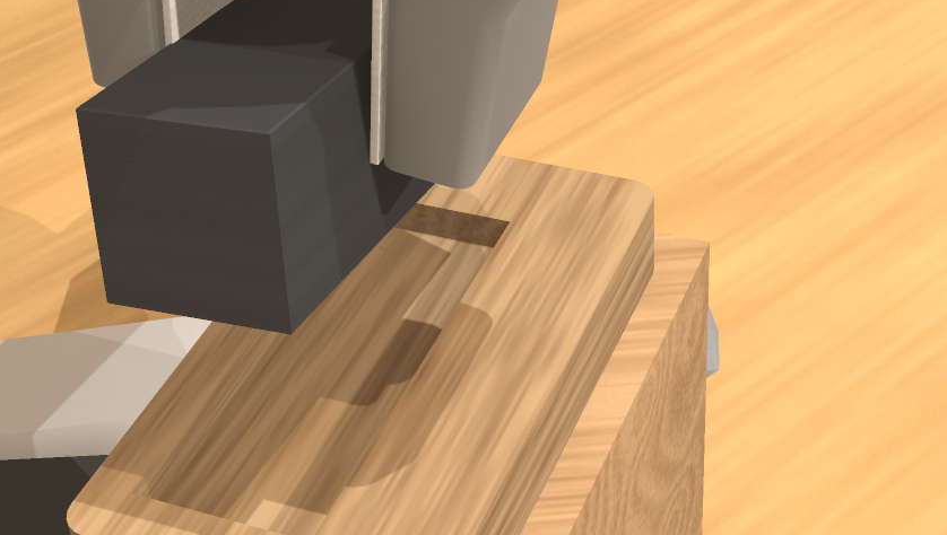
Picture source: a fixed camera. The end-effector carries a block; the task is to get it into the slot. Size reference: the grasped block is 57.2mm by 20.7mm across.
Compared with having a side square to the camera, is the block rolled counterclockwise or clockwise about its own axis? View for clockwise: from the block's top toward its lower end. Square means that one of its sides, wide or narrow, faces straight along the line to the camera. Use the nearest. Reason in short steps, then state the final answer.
Across its lower end, its midline runs from (245, 185) to (412, 208)
Square to the camera, that would run from (233, 205) to (420, 188)
So it's rolled about 29° clockwise
So: clockwise

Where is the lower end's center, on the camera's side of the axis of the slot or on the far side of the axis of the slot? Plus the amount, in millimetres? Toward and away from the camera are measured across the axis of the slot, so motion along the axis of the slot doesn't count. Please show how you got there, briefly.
Lower end at (327, 196), slot at (335, 346)
Gap along the axis ≈ 23.6 mm
Pushed straight in, it lands at (349, 356)
Its miss has a component of 11.2 px towards the camera
Scale that way ≈ 5.5 px/mm
Offset = 11.2 / 5.5 = 2.0 mm
So: camera's side, 2.0 mm

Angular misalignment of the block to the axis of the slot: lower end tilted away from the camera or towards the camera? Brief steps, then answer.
If it were straight, the block would be seen about 54° from end-on
It's seen about 64° from end-on
Its top leans 64 - 54 = 10° away from the camera, so its lower end points towards the camera
So: towards

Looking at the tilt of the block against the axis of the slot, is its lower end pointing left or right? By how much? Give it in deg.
left, 2°

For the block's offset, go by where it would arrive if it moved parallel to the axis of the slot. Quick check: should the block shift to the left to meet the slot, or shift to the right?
It should shift to the left.

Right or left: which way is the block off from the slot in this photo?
It's off to the right.

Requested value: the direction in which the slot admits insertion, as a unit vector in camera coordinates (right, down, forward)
[0.06, 0.78, 0.63]

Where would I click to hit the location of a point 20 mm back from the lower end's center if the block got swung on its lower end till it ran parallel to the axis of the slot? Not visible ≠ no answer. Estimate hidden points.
(306, 42)
